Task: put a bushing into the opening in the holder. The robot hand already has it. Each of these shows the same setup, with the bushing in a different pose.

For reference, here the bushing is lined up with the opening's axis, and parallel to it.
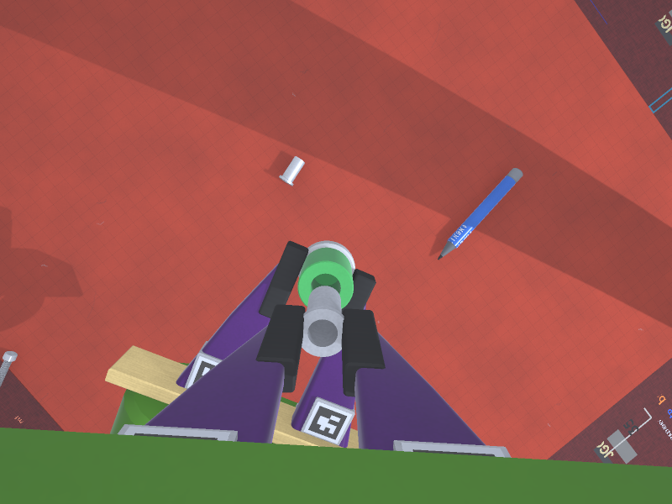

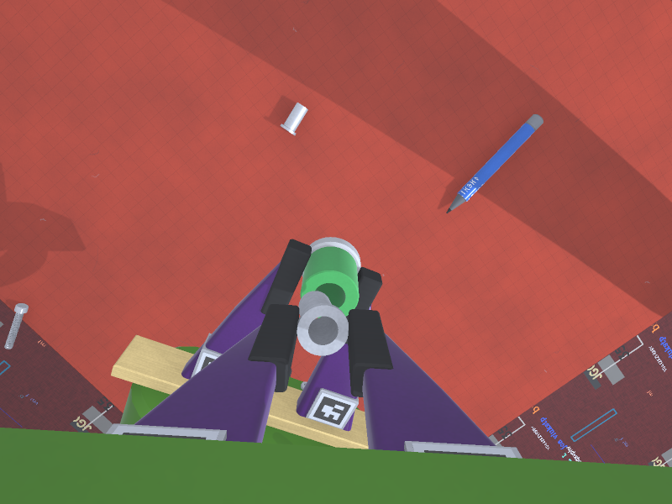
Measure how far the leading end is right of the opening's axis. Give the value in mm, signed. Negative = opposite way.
-5

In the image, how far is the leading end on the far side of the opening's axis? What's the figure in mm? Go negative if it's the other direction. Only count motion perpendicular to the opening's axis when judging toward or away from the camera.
0

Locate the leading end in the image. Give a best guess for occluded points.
(314, 306)

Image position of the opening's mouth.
(329, 296)

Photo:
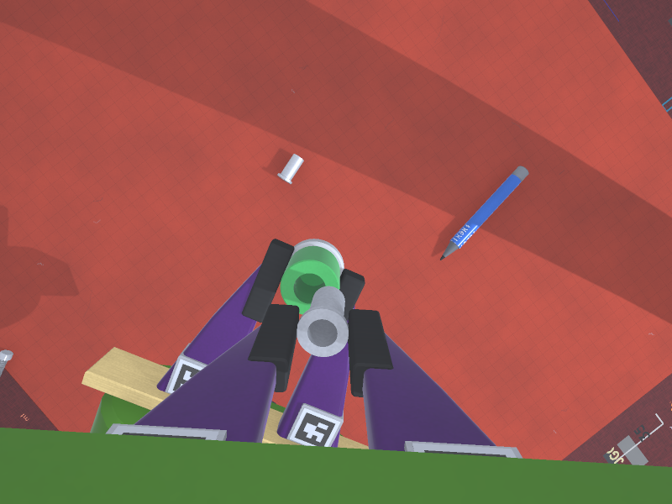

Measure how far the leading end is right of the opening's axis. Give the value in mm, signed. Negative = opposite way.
7

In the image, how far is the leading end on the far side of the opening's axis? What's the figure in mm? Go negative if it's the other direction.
2

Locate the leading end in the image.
(328, 301)

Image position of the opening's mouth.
(309, 288)

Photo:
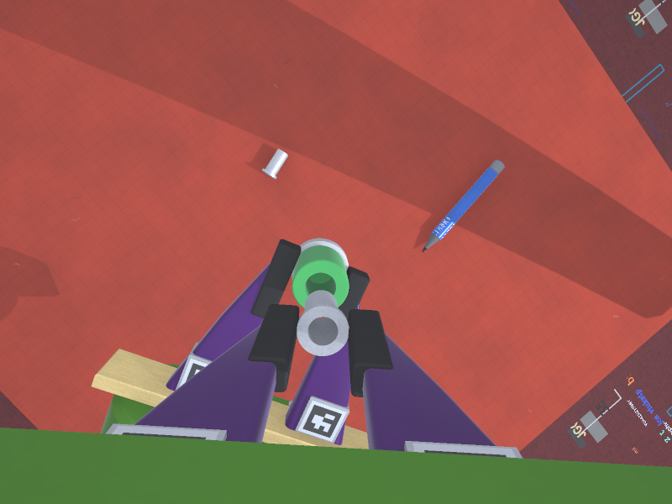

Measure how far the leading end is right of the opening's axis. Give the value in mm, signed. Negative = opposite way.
0

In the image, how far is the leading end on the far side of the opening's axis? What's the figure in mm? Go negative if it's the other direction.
2

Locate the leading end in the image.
(321, 305)

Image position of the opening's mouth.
(320, 287)

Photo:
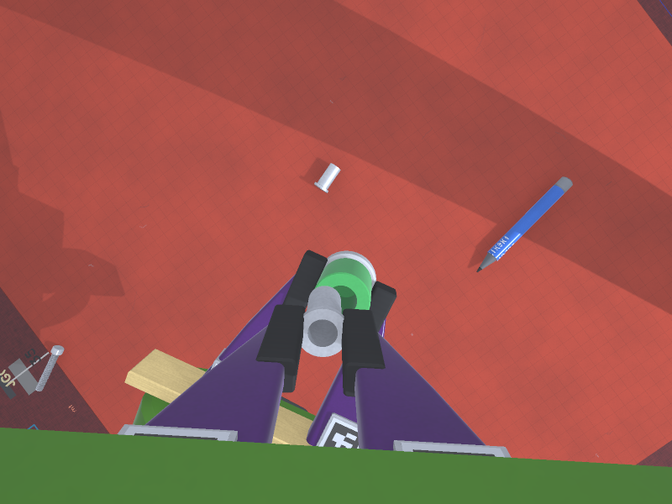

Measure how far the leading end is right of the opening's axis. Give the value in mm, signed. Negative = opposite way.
-5

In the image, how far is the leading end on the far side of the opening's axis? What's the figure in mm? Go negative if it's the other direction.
-1

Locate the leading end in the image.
(324, 301)

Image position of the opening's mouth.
(341, 300)

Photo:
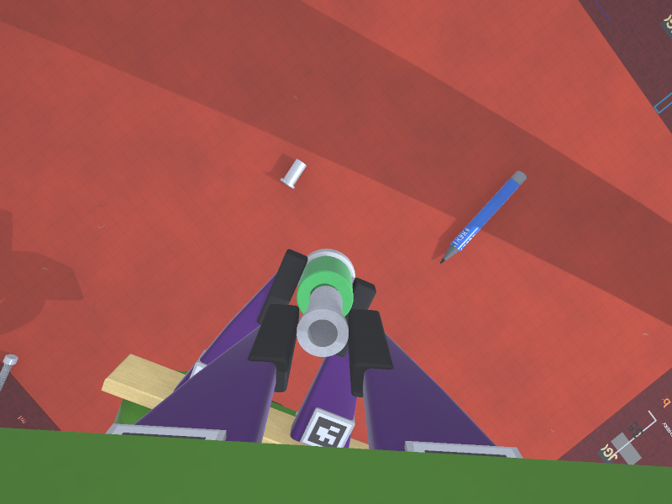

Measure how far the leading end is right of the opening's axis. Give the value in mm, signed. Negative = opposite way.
0

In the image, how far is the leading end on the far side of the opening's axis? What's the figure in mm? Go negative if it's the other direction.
-2

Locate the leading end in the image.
(325, 301)

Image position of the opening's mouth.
(324, 298)

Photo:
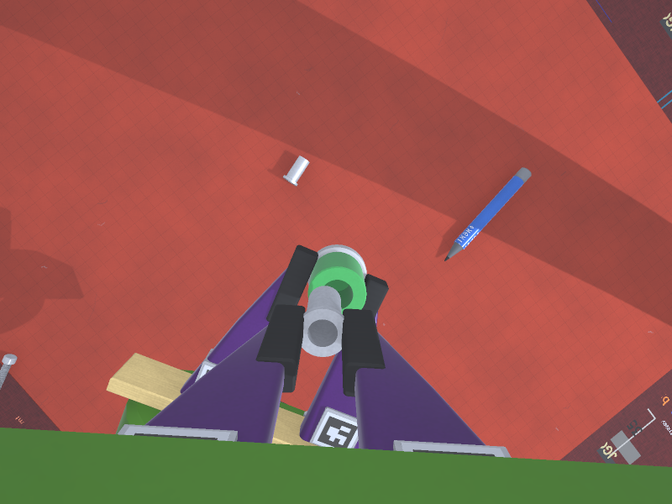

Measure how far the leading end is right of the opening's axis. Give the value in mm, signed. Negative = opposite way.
-4

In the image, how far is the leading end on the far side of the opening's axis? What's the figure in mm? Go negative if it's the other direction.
0

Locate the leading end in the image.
(324, 301)

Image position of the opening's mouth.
(337, 294)
